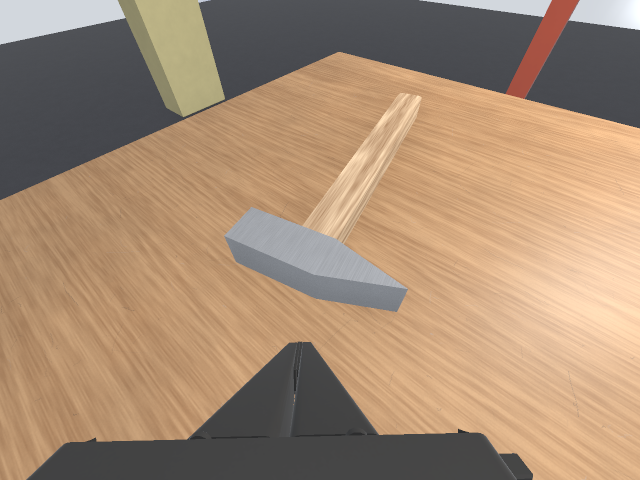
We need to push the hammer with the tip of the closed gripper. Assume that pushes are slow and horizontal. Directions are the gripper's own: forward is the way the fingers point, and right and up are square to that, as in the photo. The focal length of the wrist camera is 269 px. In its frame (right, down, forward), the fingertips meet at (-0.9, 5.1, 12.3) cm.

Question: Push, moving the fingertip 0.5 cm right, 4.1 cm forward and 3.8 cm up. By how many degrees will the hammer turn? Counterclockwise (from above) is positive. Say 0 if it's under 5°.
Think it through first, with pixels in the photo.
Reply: The push goes from (300, 352) to (312, 253).
In the photo, it goes mostly up.
The center of mass is at (312, 241). Projected to the push's height, it's at (311, 232).
The push's line passes through the center of mass.
Pushing up, through the center of mass, slides it with almost no turn.
Answer: 0
